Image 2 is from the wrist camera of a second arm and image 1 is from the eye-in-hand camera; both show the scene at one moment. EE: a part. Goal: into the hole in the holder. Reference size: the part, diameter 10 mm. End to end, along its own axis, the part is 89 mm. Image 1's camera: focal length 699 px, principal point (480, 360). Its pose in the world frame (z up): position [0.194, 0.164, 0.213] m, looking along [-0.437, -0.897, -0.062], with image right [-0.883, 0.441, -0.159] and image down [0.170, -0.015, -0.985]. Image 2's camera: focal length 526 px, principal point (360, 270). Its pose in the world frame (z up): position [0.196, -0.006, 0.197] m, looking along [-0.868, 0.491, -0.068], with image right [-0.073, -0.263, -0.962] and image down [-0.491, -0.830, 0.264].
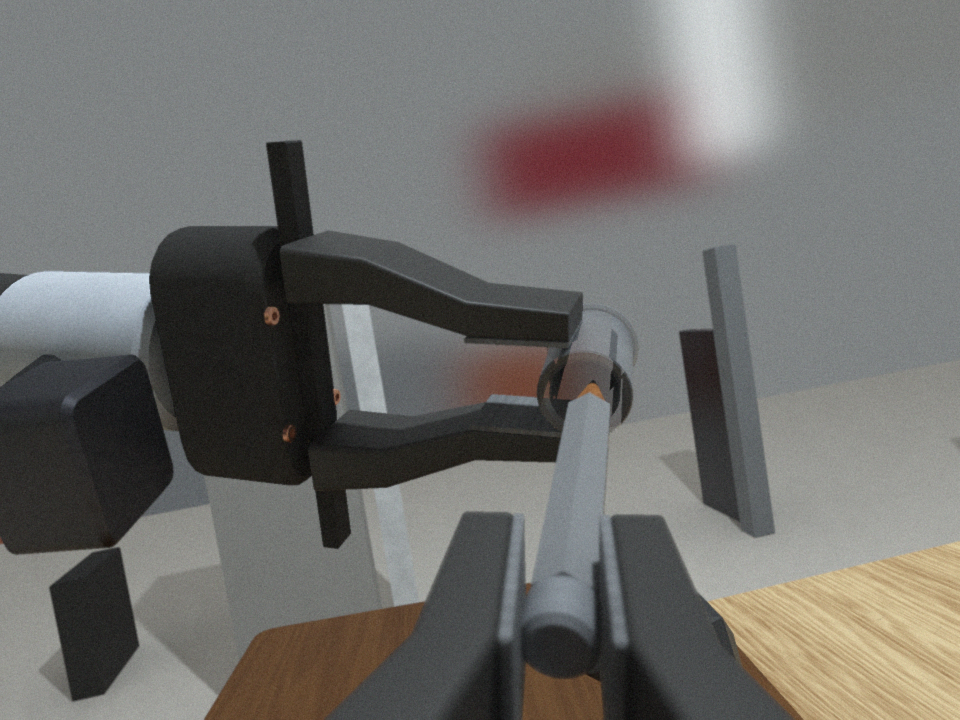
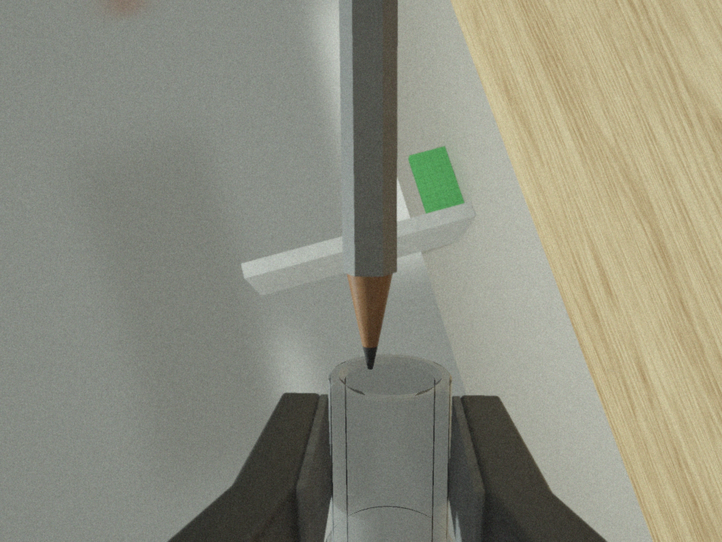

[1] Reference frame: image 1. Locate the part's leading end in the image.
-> (593, 382)

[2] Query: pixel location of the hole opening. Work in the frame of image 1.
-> (584, 396)

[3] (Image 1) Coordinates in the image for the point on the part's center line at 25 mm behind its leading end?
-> (587, 426)

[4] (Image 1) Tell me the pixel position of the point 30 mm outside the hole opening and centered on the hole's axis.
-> (574, 453)

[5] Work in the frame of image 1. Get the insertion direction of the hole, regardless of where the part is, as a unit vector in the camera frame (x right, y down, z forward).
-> [0.20, -0.33, 0.92]

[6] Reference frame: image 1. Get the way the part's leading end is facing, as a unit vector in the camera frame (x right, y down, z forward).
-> [0.20, -0.33, 0.92]

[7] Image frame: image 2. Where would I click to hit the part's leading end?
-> (370, 368)

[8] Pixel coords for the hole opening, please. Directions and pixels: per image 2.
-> (389, 373)

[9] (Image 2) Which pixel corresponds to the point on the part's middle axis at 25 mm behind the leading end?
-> (369, 238)

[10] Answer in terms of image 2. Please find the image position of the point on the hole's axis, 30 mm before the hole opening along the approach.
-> (390, 212)

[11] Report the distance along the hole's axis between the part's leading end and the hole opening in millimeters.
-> 0.2 mm

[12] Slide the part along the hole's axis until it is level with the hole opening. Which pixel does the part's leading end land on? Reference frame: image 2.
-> (370, 369)

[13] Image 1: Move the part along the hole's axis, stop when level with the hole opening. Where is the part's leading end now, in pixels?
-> (593, 381)

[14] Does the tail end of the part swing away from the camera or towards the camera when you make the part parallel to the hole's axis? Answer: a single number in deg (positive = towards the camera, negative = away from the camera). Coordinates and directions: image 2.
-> 0

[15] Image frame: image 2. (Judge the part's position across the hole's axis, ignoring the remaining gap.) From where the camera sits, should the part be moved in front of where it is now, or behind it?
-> in front

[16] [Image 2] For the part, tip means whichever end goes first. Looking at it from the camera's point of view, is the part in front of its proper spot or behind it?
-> behind
